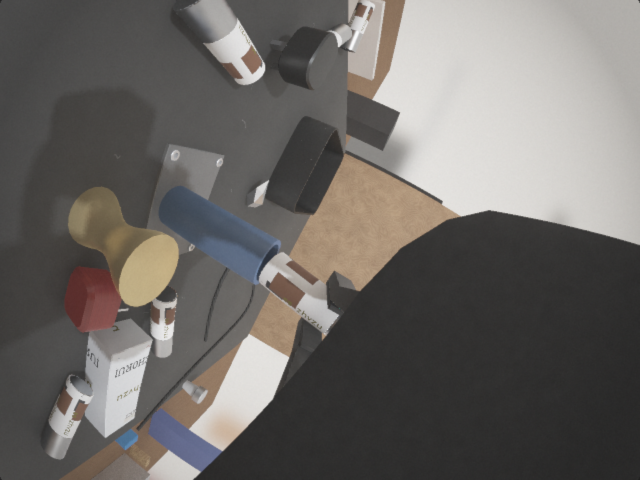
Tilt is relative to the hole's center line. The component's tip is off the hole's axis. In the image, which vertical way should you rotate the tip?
Down

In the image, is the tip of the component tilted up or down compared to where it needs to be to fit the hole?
up

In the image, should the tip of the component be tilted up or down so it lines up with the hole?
down

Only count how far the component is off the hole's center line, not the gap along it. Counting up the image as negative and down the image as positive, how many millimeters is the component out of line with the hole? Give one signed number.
+1.2 mm

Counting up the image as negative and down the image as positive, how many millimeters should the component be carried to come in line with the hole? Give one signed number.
-1.2 mm

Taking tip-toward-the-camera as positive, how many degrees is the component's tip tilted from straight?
-6 degrees
